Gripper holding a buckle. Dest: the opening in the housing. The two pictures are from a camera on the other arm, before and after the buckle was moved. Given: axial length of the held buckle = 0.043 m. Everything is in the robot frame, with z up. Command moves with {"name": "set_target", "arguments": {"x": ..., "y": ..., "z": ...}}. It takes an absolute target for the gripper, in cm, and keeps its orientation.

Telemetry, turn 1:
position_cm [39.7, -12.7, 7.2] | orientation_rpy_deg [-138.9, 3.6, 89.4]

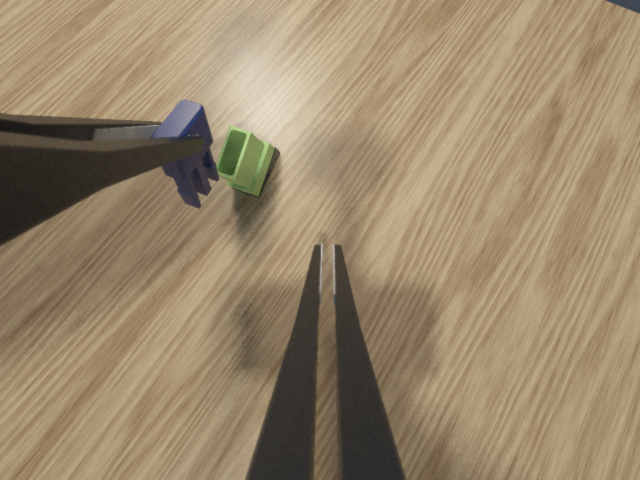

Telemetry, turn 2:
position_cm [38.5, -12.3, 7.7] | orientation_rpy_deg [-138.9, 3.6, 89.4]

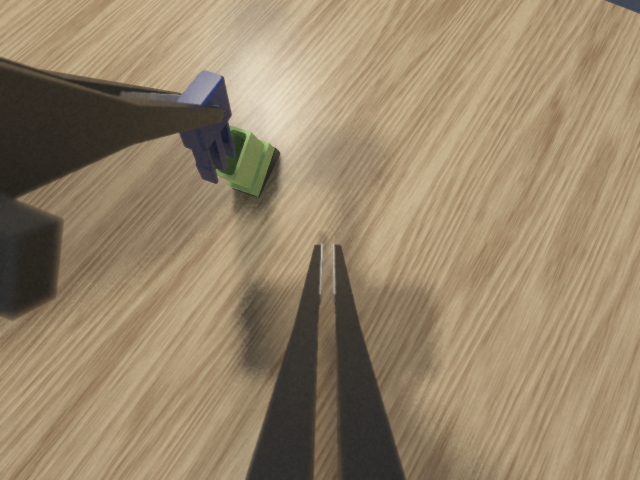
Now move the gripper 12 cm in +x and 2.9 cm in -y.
{"name": "set_target", "arguments": {"x": 50.5, "y": -15.2, "z": 7.7}}
